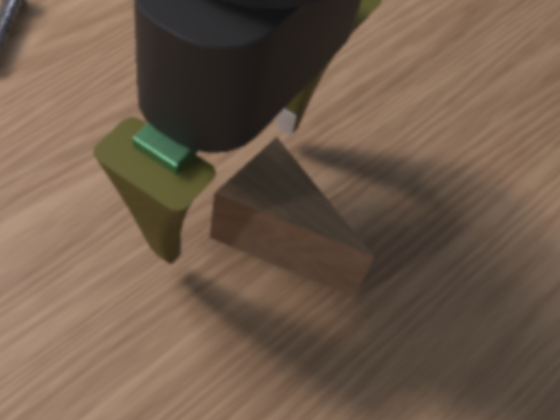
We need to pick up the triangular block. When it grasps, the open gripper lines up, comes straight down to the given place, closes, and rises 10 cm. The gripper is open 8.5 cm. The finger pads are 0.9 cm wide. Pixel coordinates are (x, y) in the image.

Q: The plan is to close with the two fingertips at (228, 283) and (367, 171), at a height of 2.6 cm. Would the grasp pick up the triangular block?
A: Yes
